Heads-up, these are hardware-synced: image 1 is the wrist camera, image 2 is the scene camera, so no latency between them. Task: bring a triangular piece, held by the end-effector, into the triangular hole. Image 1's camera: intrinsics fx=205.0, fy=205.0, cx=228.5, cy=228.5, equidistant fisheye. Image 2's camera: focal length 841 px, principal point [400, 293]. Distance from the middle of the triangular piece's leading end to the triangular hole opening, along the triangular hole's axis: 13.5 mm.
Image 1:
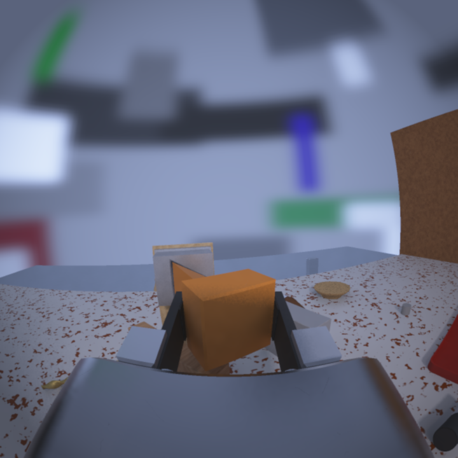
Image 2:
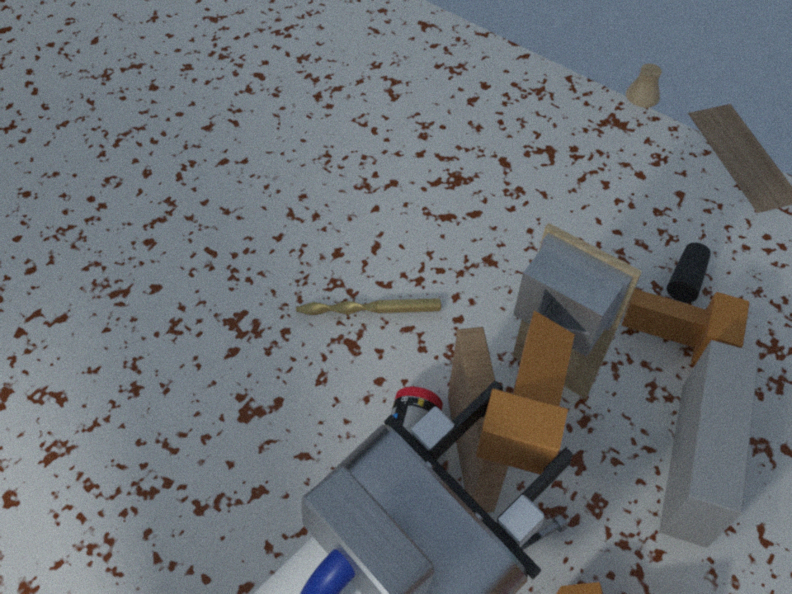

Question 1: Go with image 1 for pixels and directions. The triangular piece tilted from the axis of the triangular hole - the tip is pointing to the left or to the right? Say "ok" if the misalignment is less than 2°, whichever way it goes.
left
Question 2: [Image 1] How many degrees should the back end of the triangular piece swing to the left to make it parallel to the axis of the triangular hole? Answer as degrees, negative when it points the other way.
+19
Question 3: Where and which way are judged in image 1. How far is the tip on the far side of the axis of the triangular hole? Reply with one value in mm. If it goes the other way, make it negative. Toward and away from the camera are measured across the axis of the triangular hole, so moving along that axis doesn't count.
-5.3
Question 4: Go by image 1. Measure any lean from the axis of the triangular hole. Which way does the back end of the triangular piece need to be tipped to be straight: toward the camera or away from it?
The back end needs to be tipped toward the camera.
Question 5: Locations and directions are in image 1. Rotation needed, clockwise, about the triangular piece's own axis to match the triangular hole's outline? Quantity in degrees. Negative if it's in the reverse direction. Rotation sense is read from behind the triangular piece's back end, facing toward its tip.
-1
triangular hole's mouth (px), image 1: [184, 280]
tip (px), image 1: [184, 279]
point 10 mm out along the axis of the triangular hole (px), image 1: [184, 284]
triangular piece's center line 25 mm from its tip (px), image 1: [196, 290]
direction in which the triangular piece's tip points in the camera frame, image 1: [-0.52, -0.08, 0.85]
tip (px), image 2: [545, 326]
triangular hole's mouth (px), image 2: [555, 315]
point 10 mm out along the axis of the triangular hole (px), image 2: [546, 327]
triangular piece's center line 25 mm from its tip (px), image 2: [535, 366]
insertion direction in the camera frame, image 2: [0.57, -0.67, 0.47]
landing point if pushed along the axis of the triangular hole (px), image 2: [556, 310]
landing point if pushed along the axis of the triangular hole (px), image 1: [184, 274]
